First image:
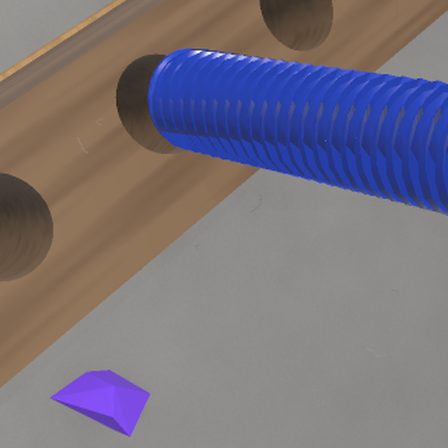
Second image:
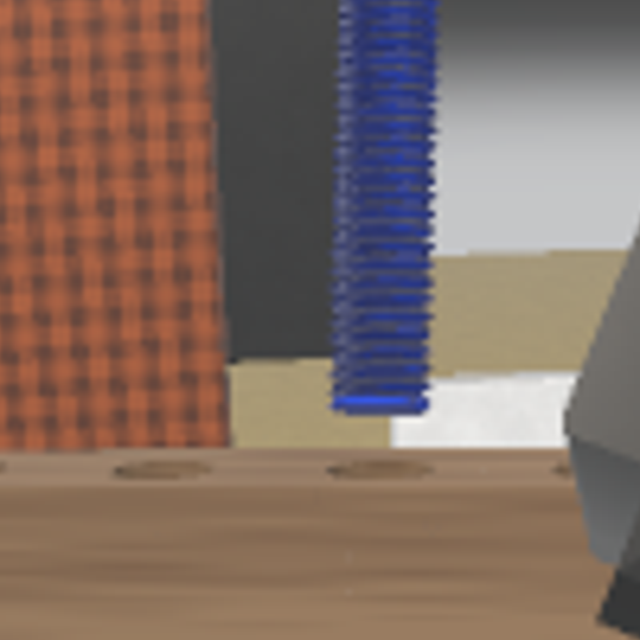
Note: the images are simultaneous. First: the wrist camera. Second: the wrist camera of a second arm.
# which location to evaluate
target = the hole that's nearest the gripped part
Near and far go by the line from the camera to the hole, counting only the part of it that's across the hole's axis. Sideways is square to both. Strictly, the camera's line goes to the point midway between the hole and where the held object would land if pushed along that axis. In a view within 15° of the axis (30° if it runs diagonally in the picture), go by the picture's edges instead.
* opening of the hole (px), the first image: (163, 104)
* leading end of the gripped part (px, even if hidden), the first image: (188, 98)
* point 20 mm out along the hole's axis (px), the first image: (210, 92)
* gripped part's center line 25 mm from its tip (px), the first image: (271, 114)
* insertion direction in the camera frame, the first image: [-0.67, -0.08, 0.74]
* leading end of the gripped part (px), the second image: (380, 411)
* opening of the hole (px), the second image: (381, 469)
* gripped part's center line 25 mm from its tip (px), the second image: (382, 279)
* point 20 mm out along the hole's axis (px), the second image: (379, 363)
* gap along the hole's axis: 11.1 mm
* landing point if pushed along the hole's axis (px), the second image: (381, 469)
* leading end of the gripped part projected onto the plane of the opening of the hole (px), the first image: (163, 104)
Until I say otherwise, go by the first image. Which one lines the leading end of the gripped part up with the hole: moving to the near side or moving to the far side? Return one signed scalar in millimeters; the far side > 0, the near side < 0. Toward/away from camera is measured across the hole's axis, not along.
0.0
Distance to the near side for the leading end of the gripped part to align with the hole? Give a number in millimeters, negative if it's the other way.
0.0
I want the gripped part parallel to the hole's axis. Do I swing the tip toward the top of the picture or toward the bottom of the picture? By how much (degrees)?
14° down
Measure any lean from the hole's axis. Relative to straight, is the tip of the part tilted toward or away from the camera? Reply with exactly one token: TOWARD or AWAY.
TOWARD
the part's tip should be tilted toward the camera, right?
no
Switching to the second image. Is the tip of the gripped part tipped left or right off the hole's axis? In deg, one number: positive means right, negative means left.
-2
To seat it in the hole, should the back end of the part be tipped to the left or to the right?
left
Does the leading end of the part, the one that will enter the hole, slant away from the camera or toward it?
toward
